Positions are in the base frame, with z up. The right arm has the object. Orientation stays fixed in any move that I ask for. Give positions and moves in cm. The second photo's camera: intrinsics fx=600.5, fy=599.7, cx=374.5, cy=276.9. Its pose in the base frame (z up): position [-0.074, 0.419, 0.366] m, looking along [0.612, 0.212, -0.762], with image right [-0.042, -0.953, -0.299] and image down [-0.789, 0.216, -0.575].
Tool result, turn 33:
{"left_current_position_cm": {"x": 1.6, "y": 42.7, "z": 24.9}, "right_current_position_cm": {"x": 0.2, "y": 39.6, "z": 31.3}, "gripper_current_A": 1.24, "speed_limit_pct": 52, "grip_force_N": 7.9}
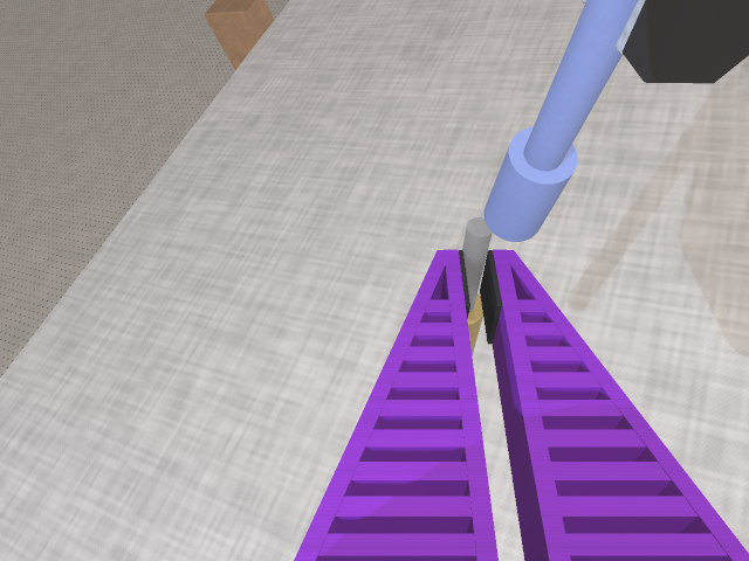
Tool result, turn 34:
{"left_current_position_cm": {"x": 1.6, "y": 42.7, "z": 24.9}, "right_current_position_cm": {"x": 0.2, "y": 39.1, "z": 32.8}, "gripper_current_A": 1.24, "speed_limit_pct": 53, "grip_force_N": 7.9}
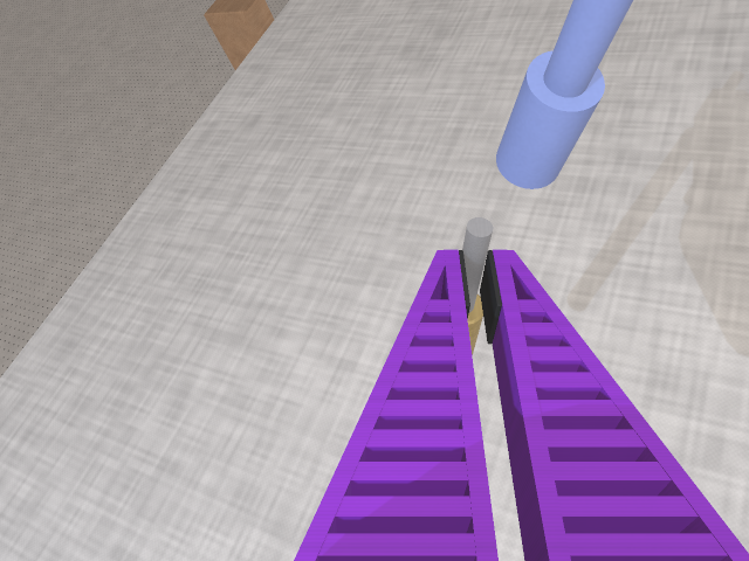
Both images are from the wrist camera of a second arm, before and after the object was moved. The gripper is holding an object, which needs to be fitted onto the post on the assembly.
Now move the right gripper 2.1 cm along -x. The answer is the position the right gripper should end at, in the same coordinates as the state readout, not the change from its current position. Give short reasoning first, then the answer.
Now at {"x": 0.2, "y": 39.1, "z": 32.8}
Move by {"x": -2.1, "y": 0.0, "z": 0.0}
x: 0.2 - 2.1 = -1.9
y: 39.1 + 0.0 = 39.1
z: 32.8 + 0.0 = 32.8
So: {"x": -1.9, "y": 39.1, "z": 32.8}
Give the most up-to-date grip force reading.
7.9 N
